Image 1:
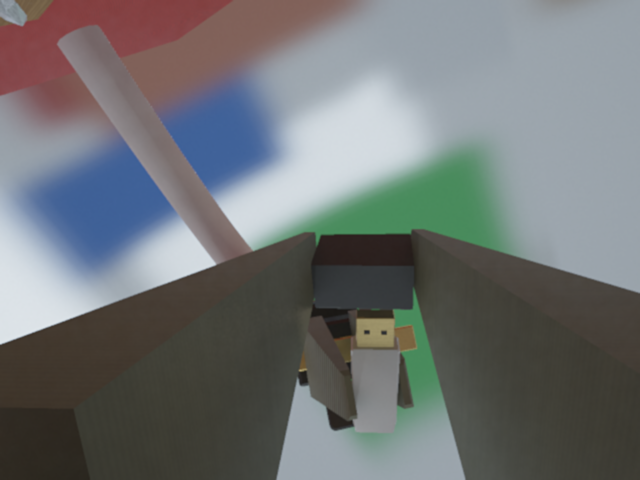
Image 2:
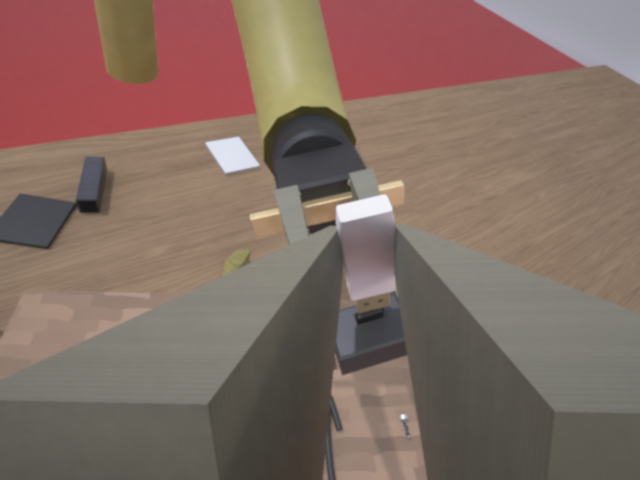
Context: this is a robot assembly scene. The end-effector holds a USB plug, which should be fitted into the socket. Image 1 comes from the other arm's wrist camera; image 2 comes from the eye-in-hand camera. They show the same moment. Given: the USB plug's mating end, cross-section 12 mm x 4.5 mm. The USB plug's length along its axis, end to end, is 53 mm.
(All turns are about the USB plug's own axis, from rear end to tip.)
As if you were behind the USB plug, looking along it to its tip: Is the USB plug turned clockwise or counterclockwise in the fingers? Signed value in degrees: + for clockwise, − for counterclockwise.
-13.2
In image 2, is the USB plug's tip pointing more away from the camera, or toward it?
away
